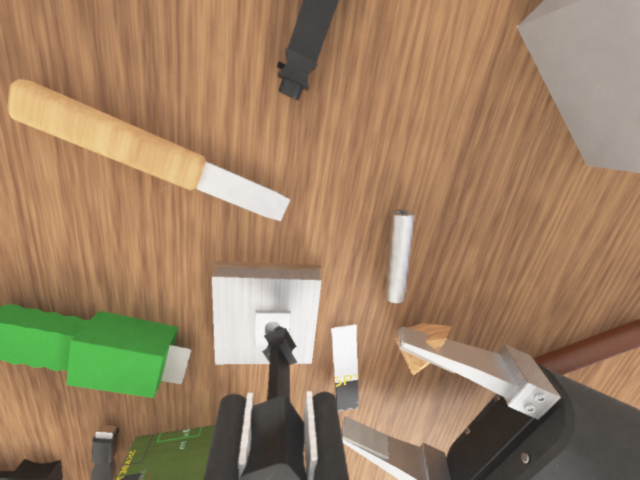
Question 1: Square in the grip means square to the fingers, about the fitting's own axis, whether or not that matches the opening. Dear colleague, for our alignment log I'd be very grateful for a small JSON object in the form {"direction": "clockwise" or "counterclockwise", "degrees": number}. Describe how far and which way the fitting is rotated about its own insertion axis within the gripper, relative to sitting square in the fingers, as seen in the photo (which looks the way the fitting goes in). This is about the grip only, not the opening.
{"direction": "counterclockwise", "degrees": 27}
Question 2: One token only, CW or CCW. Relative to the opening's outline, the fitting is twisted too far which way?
CCW
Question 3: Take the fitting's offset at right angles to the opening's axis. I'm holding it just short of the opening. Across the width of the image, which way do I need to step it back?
To the left.
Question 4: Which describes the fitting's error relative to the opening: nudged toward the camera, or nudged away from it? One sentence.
It's nudged toward the camera.
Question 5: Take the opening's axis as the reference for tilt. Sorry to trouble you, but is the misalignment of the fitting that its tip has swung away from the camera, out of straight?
No
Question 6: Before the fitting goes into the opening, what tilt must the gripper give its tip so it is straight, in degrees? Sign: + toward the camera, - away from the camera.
-4°
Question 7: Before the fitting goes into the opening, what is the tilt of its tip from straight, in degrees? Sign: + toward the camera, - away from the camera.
+4°
